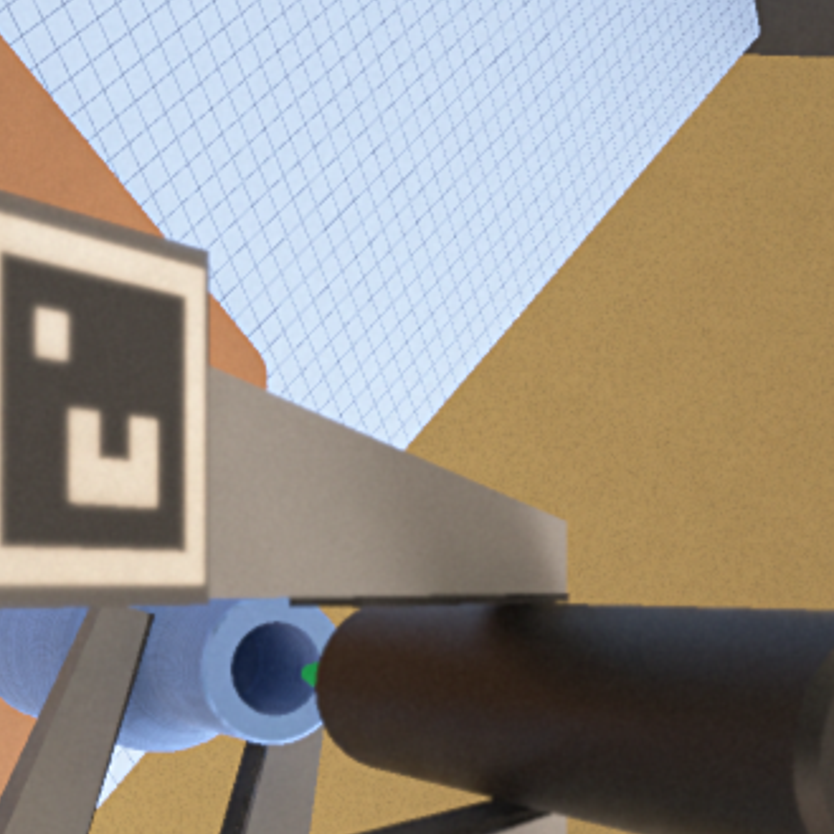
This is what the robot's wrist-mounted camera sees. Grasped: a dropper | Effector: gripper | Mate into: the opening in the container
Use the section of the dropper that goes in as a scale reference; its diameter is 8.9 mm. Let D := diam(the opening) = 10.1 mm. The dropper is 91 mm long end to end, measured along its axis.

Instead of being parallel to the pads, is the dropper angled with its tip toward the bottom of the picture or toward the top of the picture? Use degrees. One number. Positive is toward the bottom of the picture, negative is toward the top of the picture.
0
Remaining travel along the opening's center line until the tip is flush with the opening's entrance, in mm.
10.0 mm
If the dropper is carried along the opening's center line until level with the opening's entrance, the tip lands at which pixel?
x=276, y=668
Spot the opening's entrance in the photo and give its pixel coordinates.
x=276, y=668
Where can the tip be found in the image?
x=310, y=673
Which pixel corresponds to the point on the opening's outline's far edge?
x=320, y=674
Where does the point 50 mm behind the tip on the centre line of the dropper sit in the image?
x=547, y=705
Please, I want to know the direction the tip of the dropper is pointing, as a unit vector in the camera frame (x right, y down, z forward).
[-0.48, 0.00, 0.88]
